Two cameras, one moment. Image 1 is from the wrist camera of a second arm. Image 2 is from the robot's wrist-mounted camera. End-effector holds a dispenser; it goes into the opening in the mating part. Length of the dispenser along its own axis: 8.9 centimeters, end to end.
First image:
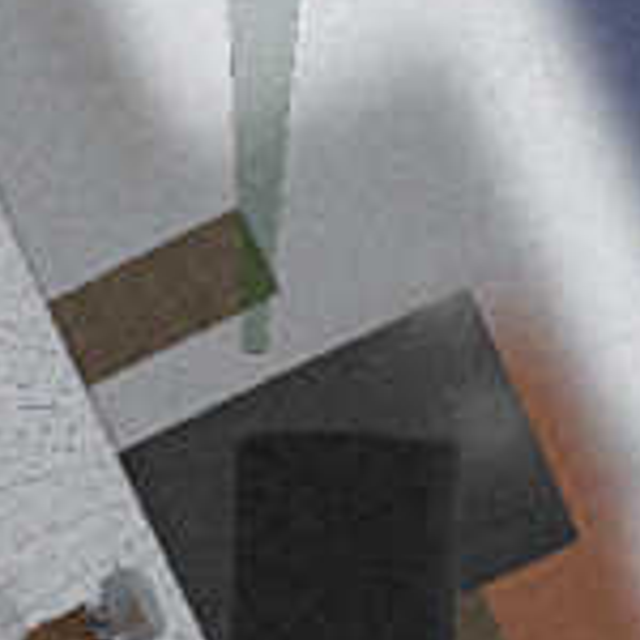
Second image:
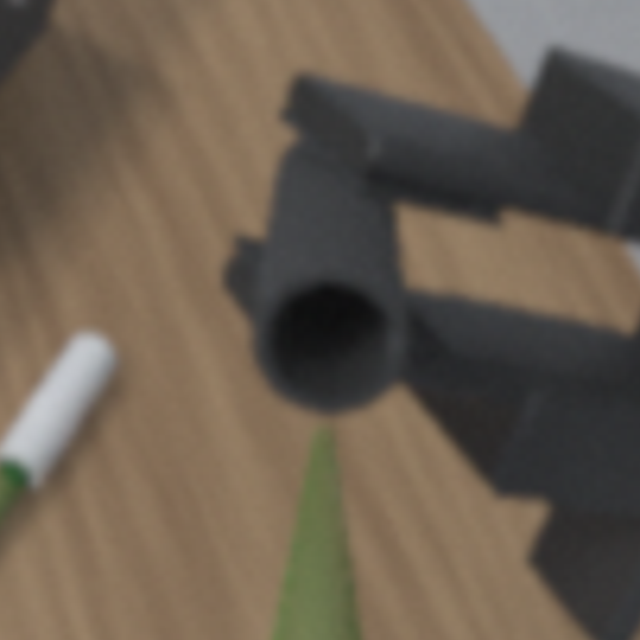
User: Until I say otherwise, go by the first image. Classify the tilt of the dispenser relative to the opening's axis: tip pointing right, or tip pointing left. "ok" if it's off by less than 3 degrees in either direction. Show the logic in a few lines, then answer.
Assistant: Tip at (254, 351)
20 mm back along its center line: (262, 70)
If it were straight, that would be at (262, 70)
The difference has a component of 0.0 px left
At about 14.55 px/mm, that's 0.0 / 14.55 = 0.0 mm
Its back end leans asin(0.0 / 20) = 0° that way
=> ok
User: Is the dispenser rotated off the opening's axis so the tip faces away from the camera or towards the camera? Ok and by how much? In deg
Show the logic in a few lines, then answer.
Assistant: Tip at (254, 351)
20 mm back along its center line: (262, 70)
If it were straight, that would be at (262, 70)
The difference has a component of 0.0 px towards the camera
At about 5.92 px/mm, that's 0.0 / 5.92 = 0.0 mm
Its back end leans asin(0.0 / 20) = 0° that way
=> 0 degrees
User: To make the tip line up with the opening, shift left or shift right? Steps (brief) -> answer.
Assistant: Tip at (254, 351), opening at (348, 440)
Gap along the axis ≈ 5.6 mm
Pushed straight in, it lands at (252, 436)
Its miss has a component of 96.2 px left
Scale that way ≈ 15.32 px/mm
Offset = 96.2 / 15.32 = 6.3 mm
=> right
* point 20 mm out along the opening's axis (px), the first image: (352, 153)
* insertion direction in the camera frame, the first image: [-0.03, 1.00, 0.02]
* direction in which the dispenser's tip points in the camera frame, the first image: [-0.03, 1.00, 0.02]
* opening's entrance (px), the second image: (330, 342)
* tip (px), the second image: (324, 432)
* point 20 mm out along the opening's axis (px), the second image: (328, 433)
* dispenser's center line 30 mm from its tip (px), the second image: (318, 602)
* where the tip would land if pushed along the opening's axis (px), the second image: (325, 407)
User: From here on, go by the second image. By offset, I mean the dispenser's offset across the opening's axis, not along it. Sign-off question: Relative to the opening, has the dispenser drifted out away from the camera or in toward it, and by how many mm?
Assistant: Out away from the camera, 6.4 mm
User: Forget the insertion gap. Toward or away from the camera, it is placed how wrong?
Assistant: Too far away from the camera
